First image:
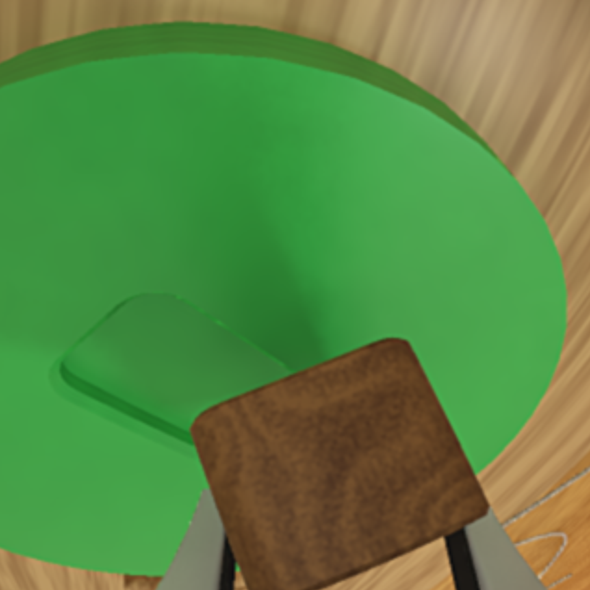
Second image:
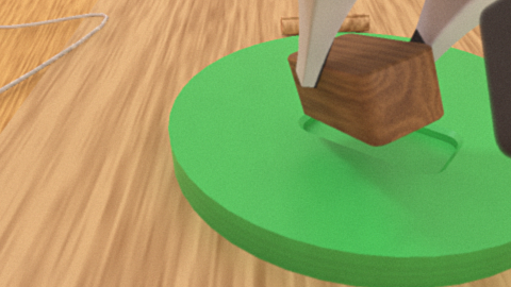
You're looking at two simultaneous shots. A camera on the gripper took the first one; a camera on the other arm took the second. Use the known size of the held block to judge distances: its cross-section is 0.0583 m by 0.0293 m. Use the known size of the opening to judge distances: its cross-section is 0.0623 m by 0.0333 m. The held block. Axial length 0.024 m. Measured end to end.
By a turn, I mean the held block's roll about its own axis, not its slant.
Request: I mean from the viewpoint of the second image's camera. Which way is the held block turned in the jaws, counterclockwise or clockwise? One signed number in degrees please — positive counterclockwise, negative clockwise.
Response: 4
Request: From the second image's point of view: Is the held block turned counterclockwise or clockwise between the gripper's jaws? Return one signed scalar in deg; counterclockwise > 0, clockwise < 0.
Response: 4
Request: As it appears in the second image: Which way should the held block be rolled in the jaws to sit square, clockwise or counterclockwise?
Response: Clockwise
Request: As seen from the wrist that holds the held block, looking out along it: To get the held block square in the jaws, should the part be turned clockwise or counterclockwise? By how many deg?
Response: 4° clockwise
